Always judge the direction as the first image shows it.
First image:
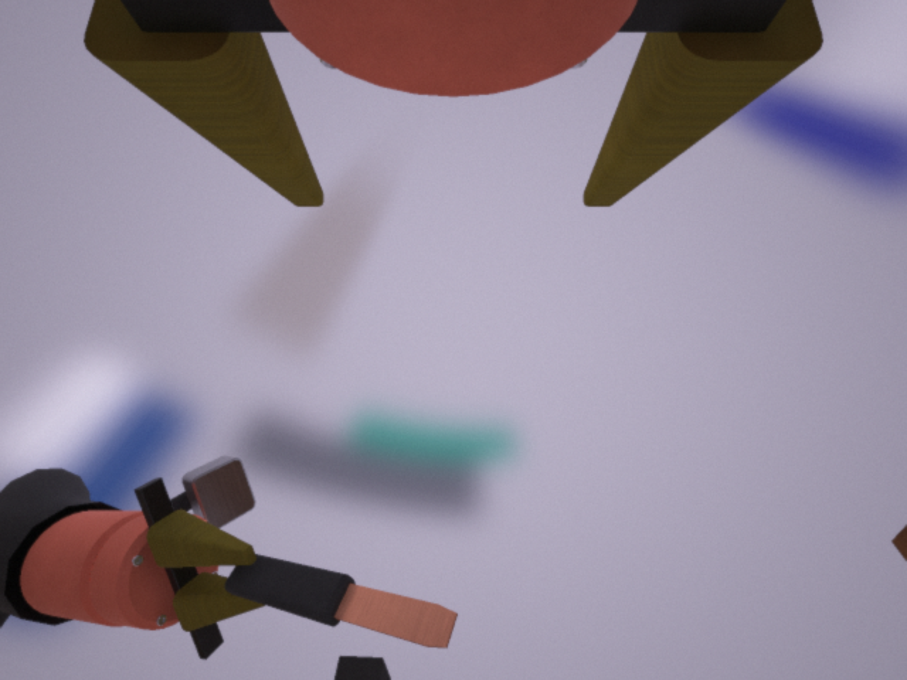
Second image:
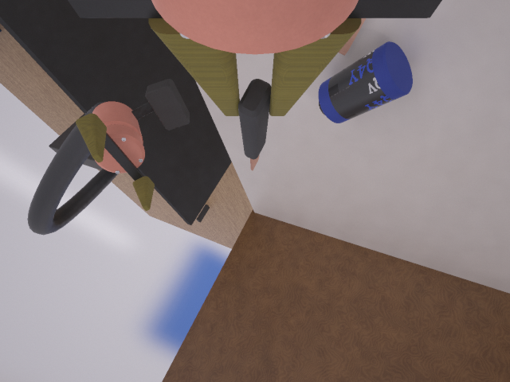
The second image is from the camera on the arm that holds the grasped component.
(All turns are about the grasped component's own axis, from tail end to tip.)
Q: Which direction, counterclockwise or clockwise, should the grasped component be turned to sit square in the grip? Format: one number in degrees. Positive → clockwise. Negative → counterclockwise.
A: 27
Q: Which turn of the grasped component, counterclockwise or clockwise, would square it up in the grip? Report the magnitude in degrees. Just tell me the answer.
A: clockwise, 27°
